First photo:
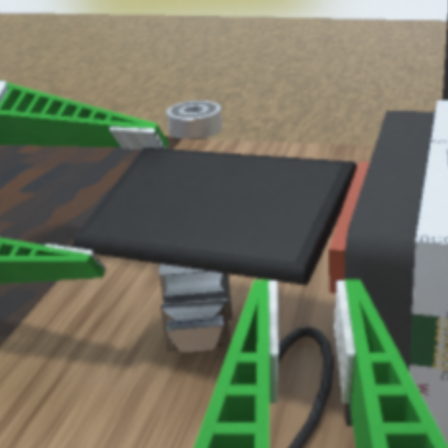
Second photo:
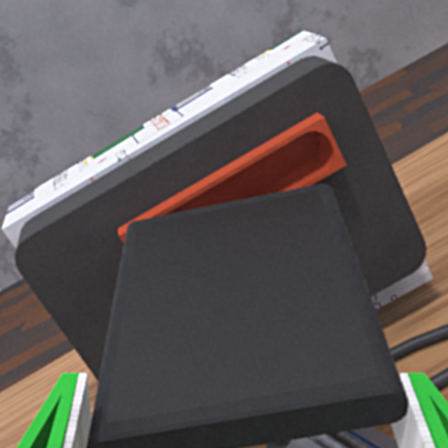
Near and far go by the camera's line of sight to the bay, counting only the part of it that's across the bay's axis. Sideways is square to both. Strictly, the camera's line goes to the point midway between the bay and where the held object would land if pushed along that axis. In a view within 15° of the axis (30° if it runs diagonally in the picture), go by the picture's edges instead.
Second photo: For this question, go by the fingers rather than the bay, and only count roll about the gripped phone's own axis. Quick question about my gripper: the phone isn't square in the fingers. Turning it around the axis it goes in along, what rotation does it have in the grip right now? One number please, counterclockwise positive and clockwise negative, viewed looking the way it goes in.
12°
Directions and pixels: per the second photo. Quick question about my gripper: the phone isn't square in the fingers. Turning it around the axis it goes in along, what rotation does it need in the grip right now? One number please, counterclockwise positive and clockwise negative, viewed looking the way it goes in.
-12°
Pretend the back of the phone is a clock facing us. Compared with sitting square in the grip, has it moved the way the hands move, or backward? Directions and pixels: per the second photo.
It has moved backward, 12°.
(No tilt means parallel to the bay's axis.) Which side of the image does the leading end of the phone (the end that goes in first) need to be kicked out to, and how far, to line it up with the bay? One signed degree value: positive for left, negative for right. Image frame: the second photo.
10°
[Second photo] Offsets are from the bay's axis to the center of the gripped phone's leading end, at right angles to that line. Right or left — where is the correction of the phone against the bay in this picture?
Right
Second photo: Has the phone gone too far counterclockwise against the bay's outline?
No
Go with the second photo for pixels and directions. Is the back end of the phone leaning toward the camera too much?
No
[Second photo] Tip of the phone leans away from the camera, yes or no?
No
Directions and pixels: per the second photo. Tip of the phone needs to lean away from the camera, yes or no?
Yes
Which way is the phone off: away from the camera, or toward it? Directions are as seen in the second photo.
away
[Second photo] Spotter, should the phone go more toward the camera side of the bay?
Yes
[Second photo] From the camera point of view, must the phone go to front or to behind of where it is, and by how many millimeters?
To front, 2 mm
